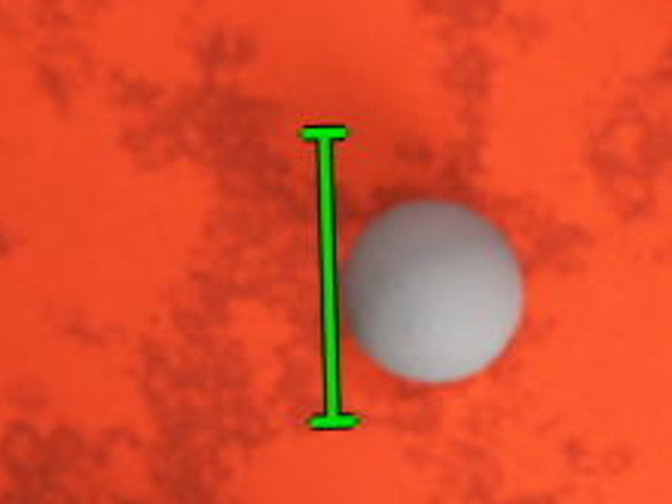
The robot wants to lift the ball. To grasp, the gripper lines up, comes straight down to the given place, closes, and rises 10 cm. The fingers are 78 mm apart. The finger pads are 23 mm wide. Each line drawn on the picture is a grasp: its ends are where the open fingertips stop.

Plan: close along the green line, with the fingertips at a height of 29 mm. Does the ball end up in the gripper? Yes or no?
No
